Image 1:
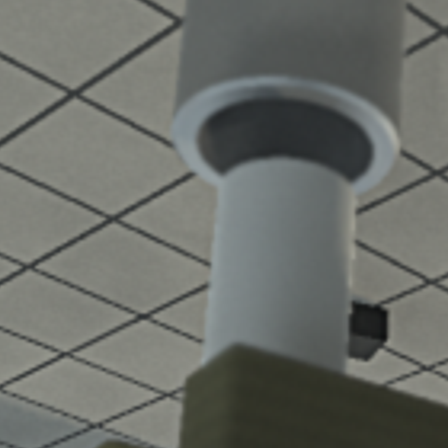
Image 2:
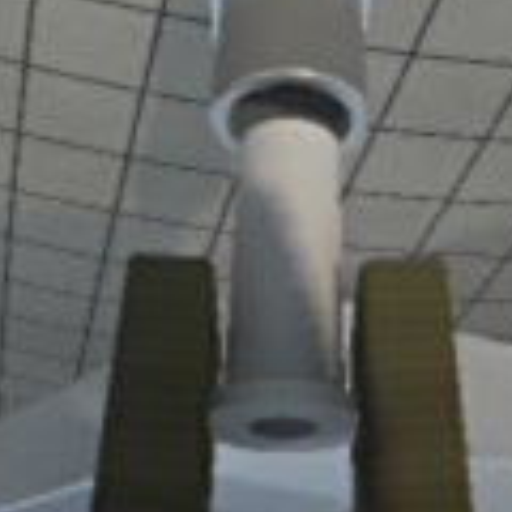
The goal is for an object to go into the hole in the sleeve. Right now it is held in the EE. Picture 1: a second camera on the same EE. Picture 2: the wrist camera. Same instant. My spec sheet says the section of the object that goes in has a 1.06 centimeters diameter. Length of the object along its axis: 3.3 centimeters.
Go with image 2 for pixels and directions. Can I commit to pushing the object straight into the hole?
Yes. It's lined up and straight, so slide it straight in.

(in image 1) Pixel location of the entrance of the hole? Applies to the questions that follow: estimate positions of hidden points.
[285, 148]

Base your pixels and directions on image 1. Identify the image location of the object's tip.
[287, 196]

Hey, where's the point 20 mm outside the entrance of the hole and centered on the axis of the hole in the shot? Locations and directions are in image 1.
[267, 383]

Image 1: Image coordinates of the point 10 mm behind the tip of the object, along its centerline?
[278, 312]

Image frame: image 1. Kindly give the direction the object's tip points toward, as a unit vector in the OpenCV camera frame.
[0.04, -0.92, 0.38]

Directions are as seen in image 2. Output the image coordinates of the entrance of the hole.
[288, 123]

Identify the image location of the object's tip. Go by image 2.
[288, 148]

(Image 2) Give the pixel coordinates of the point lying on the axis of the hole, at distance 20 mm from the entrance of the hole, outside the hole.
[286, 273]

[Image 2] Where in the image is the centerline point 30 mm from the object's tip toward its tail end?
[284, 396]

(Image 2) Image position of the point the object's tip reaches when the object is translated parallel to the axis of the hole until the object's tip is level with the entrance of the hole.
[289, 120]

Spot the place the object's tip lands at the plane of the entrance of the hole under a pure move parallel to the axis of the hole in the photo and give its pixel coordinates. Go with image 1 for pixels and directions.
[290, 151]

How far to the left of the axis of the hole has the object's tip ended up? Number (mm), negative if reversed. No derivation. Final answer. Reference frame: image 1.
-0.4
